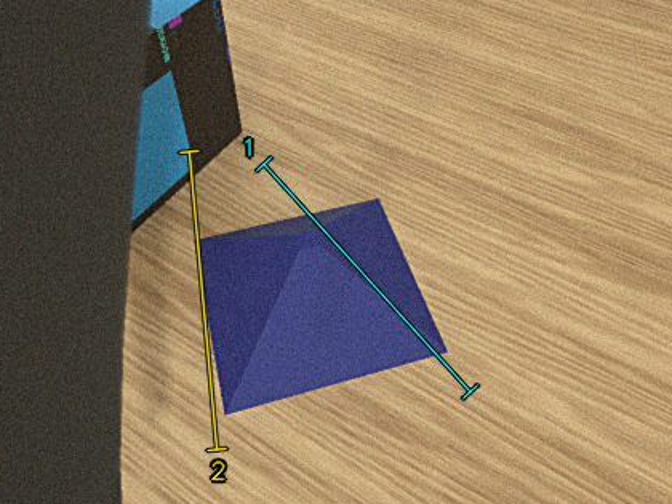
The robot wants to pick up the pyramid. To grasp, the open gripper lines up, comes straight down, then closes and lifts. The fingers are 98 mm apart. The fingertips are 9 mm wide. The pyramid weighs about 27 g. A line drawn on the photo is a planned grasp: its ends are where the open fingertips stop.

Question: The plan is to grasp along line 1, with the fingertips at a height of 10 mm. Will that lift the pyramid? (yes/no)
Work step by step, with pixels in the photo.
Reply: Open fingertips: (263, 164) and (470, 391)
Way in: clear.
The fingers overlap it by 11 mm from their tips.
They meet a corner or a slope.
That's too steep for friction to hold.
Answer: no
